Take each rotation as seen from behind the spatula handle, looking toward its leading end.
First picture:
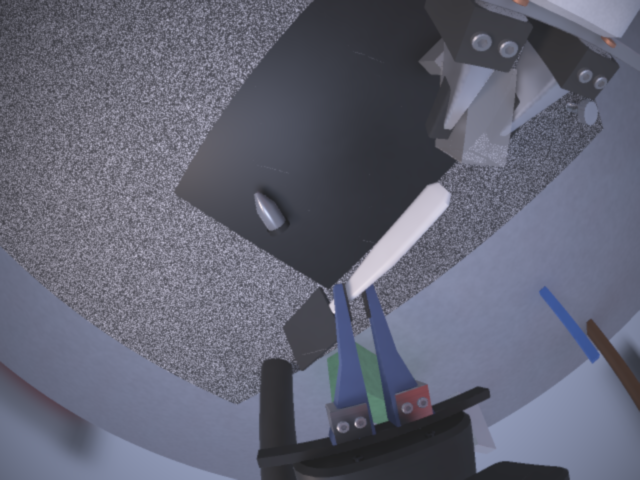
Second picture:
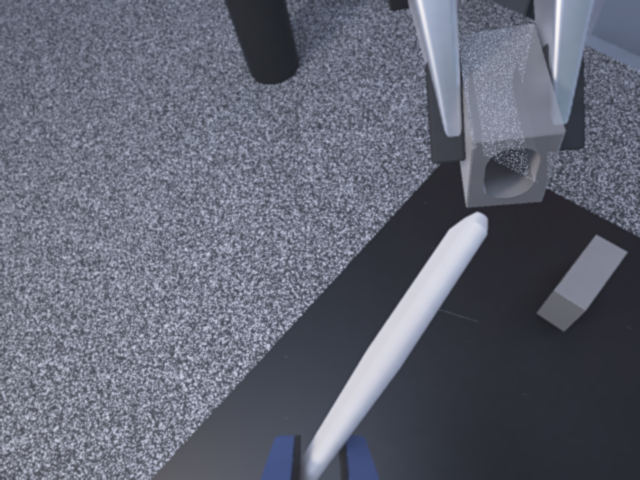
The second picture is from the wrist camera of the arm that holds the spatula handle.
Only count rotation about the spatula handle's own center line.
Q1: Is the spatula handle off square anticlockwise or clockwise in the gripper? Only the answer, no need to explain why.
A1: clockwise
